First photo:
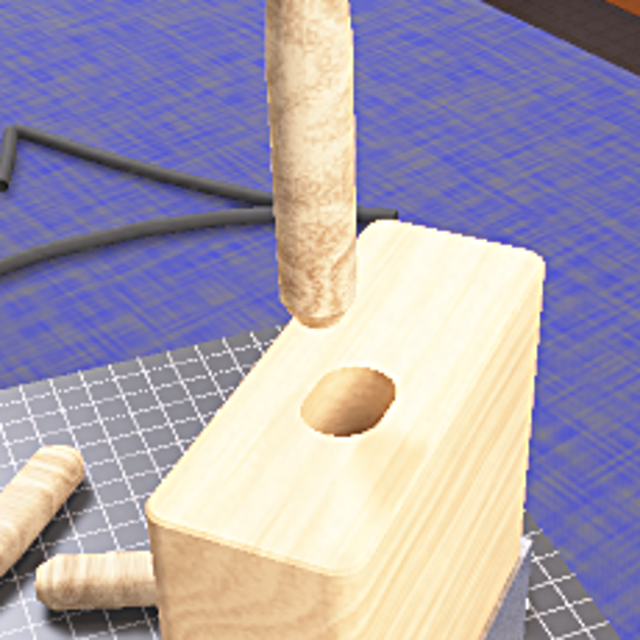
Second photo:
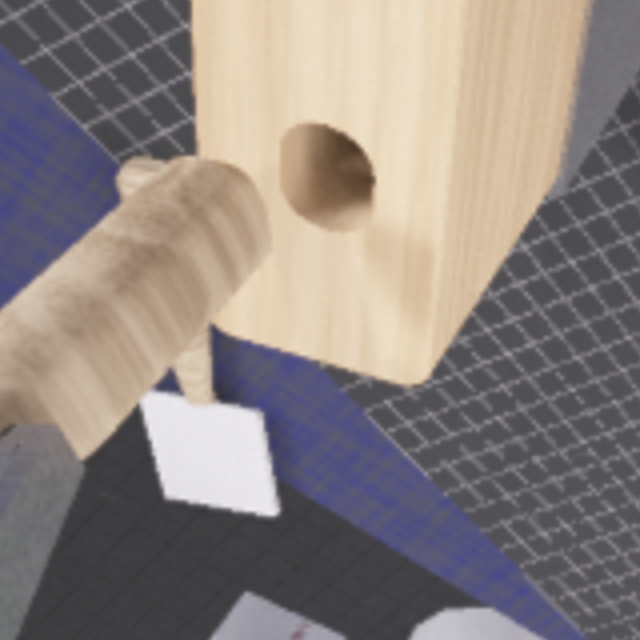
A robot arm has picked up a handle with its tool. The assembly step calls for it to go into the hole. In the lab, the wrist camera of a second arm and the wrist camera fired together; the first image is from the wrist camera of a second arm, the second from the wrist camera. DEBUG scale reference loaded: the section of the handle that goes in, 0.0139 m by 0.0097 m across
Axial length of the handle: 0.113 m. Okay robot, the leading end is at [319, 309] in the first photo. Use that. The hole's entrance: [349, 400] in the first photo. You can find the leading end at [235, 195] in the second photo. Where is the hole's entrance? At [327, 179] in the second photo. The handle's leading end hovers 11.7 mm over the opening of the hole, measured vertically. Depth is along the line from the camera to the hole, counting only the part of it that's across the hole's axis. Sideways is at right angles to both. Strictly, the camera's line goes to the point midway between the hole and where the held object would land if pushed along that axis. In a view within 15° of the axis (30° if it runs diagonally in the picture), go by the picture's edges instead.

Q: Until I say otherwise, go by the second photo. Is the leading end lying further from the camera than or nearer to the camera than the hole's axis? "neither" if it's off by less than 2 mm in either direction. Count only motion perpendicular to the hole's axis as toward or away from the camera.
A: neither
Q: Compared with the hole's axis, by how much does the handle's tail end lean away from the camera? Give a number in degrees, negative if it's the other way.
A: 1
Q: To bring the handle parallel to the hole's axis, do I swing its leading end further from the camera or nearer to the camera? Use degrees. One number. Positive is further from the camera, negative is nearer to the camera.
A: 1
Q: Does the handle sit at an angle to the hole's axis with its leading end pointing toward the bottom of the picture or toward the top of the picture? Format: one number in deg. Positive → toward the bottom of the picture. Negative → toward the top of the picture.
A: -1
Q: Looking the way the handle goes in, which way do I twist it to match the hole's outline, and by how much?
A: Clockwise, 22°
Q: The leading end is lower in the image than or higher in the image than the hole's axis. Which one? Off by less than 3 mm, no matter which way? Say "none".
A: Higher
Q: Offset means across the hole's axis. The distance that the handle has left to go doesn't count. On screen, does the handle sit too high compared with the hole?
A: Yes
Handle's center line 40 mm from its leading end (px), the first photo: [308, 20]
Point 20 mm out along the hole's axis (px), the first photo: [347, 273]
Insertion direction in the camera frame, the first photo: [-0.02, 0.78, 0.63]
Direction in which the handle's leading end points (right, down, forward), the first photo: [-0.01, 0.76, 0.65]
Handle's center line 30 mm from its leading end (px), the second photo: [78, 352]
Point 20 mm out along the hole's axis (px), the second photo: [247, 263]
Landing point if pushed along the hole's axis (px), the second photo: [284, 149]
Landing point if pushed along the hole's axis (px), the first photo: [321, 381]
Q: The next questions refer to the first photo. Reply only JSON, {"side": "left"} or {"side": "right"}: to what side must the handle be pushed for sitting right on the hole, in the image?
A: {"side": "right"}
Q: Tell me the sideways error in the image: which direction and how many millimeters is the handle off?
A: Left, 4 mm
